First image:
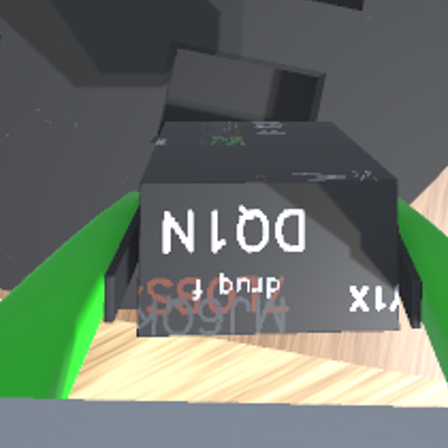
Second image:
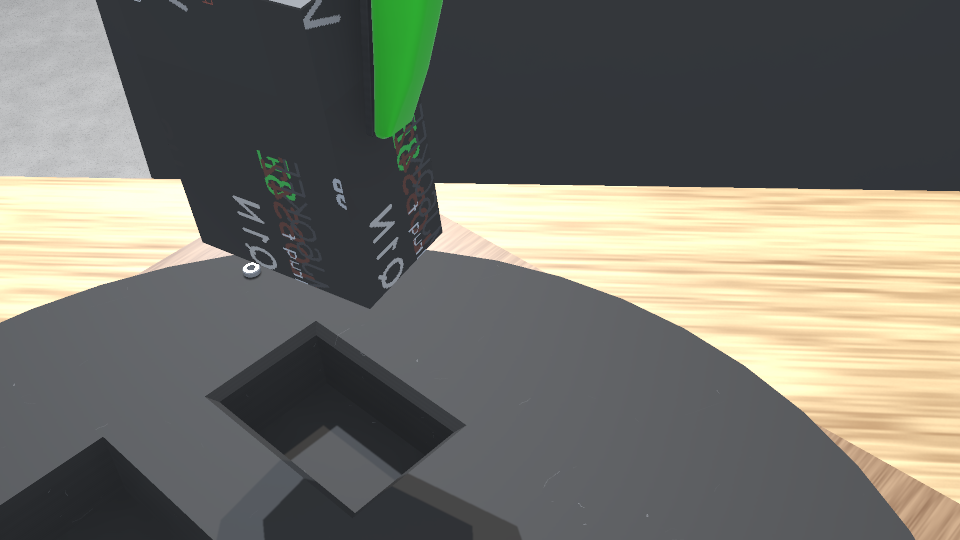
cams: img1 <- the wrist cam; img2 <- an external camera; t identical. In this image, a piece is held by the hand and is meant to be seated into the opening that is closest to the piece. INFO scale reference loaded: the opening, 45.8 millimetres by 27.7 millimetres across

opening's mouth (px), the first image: (238, 107)
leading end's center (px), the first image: (248, 169)
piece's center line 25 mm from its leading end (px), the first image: (255, 196)
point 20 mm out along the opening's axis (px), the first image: (240, 119)
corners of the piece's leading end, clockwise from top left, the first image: (165, 121), (331, 121), (331, 217), (163, 219)
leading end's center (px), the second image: (321, 238)
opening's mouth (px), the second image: (332, 410)
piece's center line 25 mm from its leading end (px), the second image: (295, 134)
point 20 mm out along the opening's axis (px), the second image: (317, 343)
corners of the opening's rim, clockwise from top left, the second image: (217, 395), (314, 328), (453, 426), (353, 506)
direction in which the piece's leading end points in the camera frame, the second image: [0.09, 0.74, 0.66]
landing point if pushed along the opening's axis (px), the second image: (351, 384)
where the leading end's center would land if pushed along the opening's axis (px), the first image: (242, 133)
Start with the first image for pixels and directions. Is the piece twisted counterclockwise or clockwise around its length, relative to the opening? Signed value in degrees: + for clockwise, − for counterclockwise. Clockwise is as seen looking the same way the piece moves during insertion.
-11
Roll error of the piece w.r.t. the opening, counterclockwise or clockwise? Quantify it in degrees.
11° counterclockwise
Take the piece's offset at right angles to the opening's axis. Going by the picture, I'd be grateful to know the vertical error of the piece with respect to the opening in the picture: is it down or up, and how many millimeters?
Down, 8 mm
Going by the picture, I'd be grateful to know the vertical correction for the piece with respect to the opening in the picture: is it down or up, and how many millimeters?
Up, 8 mm
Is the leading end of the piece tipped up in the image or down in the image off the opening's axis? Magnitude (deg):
3° down
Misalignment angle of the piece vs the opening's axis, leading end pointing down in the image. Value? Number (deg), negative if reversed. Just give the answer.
3
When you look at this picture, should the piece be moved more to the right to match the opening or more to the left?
left
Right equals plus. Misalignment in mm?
1 mm
